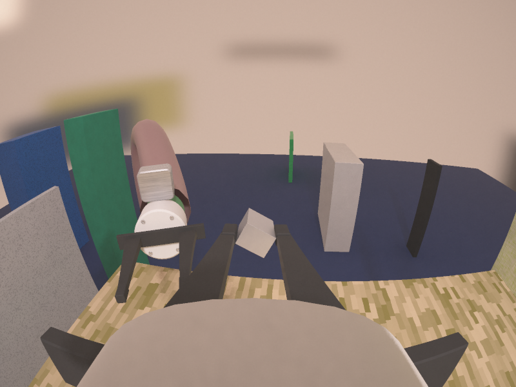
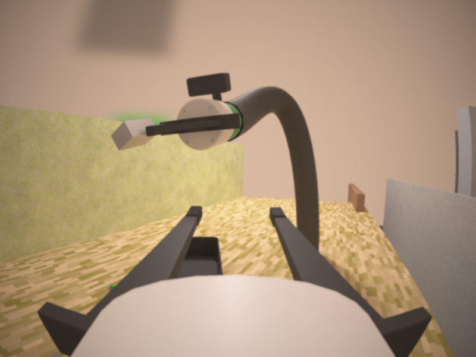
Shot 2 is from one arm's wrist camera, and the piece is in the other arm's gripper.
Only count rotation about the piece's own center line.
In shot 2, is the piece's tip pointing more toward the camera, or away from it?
toward
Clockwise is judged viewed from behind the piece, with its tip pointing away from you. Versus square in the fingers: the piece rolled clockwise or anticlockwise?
clockwise
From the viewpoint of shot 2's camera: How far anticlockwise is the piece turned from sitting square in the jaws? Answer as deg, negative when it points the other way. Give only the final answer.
29
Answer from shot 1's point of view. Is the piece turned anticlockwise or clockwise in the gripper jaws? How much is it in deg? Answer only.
29° clockwise
